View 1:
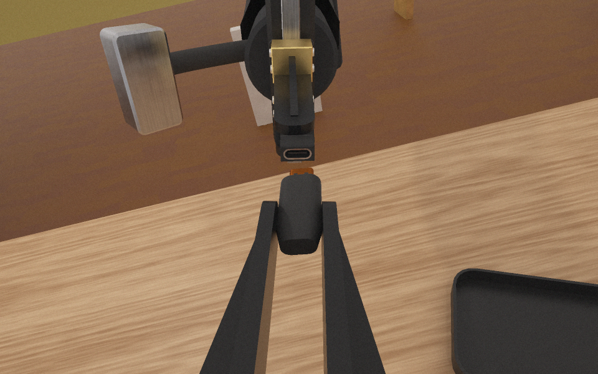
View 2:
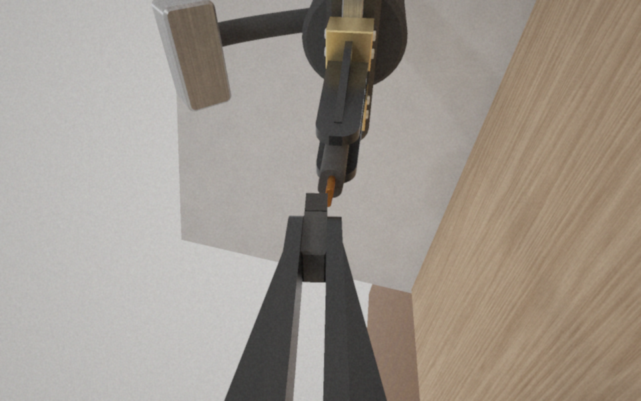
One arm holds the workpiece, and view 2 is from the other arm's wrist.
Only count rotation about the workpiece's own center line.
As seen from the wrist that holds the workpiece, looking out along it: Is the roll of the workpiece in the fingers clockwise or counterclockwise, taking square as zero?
counterclockwise
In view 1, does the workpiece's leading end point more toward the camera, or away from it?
away
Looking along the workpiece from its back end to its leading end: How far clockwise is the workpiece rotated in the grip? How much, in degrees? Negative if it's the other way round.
-7
